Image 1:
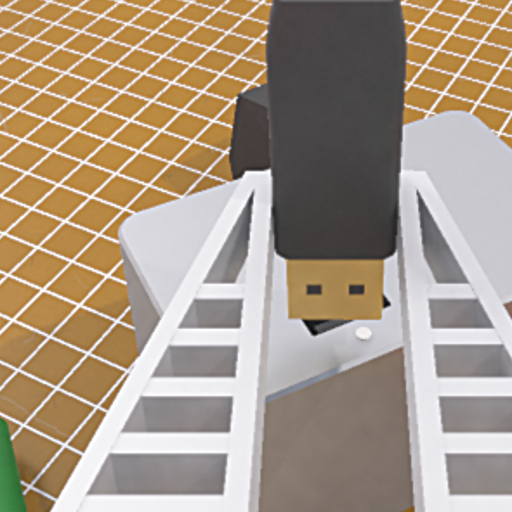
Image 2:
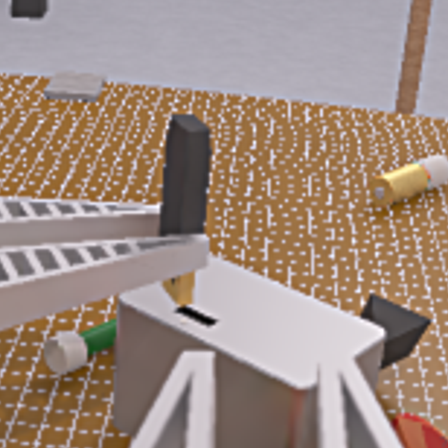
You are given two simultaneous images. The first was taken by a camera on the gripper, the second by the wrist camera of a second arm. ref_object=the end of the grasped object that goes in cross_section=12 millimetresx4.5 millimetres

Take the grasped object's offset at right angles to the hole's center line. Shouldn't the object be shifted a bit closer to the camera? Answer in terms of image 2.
No

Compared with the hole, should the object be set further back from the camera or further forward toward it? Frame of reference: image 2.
Further back

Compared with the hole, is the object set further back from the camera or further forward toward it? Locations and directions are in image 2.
Further forward

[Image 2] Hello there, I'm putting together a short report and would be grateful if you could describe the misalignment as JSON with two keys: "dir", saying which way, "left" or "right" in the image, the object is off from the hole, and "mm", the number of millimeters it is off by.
{"dir": "left", "mm": 5.6}

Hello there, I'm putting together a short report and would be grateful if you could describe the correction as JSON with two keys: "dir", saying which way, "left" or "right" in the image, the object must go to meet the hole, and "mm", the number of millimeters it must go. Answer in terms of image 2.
{"dir": "right", "mm": 5.6}

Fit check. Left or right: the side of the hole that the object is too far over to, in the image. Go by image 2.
Left

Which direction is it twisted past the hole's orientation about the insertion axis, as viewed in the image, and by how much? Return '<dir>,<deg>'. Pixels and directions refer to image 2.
clockwise,28

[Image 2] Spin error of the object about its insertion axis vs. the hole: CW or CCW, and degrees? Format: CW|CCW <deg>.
CW 28
